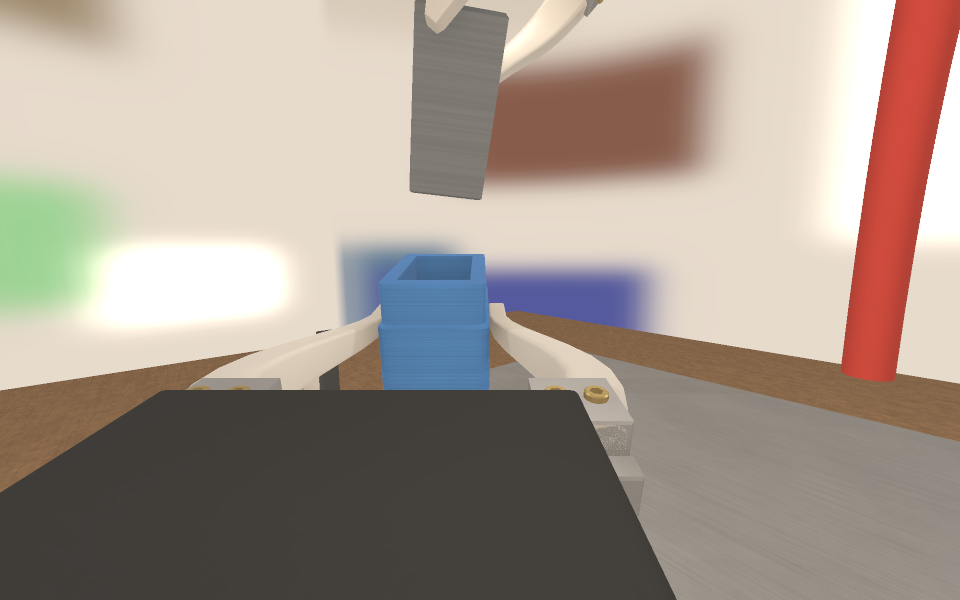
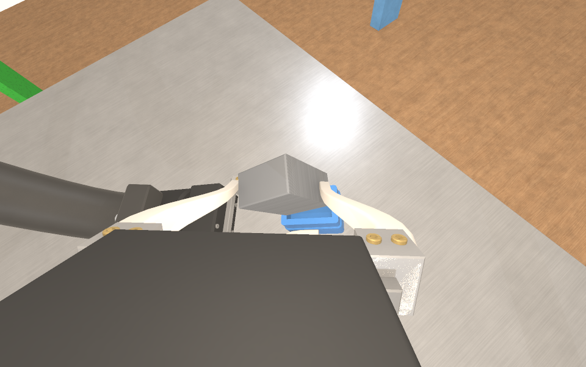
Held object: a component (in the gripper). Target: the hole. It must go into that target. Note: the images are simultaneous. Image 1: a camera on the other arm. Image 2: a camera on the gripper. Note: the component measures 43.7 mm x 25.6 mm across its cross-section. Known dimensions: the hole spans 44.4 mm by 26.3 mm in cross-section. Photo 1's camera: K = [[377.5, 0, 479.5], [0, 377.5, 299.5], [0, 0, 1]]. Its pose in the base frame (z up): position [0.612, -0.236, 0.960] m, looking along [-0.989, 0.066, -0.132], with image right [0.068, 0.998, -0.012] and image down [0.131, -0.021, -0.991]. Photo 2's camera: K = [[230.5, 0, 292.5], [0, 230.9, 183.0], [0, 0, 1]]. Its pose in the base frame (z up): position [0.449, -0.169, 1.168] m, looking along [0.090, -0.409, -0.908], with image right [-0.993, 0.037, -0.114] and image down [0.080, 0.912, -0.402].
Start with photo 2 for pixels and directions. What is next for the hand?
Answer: Tilt the component's tail end 20 degrees right and 7 degrees toward the top of the picture, pivoting on its leading end. Roll it 4 degrees clockwise, as seen from its tail end. Shift the component 6.3 mm left and 3.6 mm toward the top of the picture. Then slide it straight in.
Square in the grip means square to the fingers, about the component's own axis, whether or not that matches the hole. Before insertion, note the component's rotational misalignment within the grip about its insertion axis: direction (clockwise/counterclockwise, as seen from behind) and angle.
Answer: Counterclockwise, 8°
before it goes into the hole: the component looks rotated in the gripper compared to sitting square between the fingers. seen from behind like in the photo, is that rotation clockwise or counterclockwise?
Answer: counterclockwise
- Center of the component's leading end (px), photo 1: (447, 175)
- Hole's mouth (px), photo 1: (439, 266)
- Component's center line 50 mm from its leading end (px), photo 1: (460, 22)
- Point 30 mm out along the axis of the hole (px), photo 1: (437, 190)
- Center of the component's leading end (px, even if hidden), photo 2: (306, 195)
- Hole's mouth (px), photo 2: (308, 204)
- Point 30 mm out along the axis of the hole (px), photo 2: (300, 194)
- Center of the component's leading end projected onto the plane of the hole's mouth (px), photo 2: (315, 207)
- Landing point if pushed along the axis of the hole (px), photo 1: (449, 263)
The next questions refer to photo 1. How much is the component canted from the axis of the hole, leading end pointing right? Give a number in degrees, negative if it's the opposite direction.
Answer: -6
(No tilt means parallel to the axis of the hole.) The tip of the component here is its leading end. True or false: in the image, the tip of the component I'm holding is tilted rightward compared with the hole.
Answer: False
